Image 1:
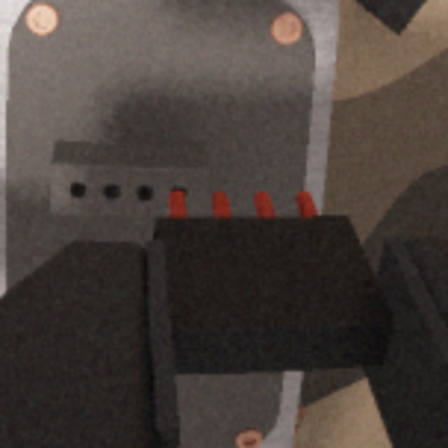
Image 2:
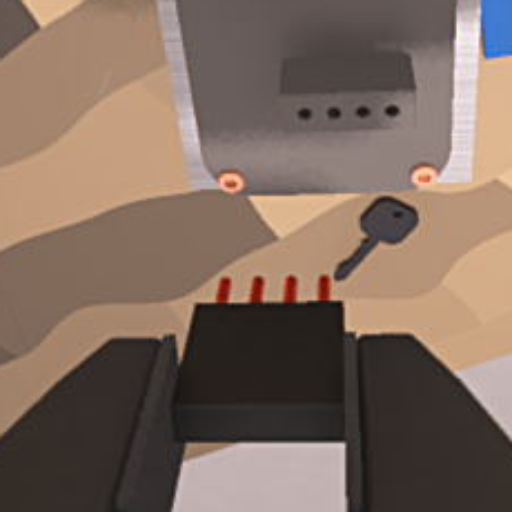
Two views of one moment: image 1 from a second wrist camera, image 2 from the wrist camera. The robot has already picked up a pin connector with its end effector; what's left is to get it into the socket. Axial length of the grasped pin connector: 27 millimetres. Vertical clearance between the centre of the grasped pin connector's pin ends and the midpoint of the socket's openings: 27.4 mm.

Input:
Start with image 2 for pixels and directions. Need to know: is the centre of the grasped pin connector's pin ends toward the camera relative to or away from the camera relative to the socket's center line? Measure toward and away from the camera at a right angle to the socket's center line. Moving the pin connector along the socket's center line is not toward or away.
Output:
Away
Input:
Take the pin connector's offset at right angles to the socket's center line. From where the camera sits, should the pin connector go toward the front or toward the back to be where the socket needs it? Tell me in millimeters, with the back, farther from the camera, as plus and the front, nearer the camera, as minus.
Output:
-11 mm
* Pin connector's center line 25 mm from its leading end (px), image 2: (260, 410)
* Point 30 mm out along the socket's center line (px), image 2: (353, 242)
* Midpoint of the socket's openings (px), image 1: (128, 193)
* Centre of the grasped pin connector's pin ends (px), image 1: (240, 198)
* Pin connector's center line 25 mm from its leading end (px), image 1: (274, 336)
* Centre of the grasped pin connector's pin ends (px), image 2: (274, 280)
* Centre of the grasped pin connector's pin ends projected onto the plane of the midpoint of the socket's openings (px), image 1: (214, 130)
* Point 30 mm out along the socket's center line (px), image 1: (133, 284)
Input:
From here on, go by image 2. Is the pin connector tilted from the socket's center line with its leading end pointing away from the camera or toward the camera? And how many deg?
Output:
Away, 11°
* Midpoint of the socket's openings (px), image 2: (348, 113)
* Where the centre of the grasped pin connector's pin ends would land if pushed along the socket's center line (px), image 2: (282, 162)
